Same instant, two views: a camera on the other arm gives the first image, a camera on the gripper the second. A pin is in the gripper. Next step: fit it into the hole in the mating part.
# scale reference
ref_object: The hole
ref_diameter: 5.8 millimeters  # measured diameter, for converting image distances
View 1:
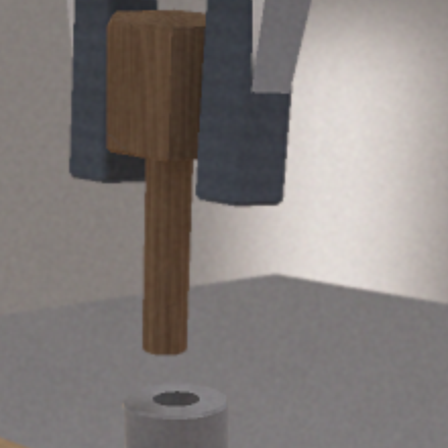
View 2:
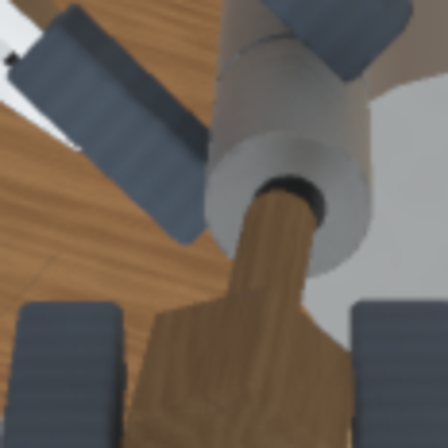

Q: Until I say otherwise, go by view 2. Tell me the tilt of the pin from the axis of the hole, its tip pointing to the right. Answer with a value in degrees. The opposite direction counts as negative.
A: 4
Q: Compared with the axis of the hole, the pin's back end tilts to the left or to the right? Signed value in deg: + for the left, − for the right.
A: 4
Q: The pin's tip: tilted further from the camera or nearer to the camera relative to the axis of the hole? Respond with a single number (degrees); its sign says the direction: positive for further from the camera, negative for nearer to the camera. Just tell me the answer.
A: 1
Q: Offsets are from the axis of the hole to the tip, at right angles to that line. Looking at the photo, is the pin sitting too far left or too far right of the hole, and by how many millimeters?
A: Too far left, 1 mm
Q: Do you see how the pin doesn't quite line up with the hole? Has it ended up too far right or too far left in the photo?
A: It's ended up too far left.
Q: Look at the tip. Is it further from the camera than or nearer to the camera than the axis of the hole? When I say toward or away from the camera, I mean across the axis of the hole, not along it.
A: Nearer
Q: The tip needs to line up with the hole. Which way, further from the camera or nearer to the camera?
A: Further
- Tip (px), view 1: [164, 347]
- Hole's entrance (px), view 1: [176, 398]
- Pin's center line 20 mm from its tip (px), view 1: [169, 180]
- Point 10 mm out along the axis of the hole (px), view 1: [175, 319]
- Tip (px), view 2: [279, 224]
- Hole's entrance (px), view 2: [288, 208]
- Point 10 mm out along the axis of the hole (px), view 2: [286, 270]
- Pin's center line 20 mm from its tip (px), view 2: [252, 356]
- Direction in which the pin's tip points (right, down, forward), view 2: [0.08, -0.49, 0.87]
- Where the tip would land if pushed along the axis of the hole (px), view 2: [280, 181]
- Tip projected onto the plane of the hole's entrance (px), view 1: [165, 404]
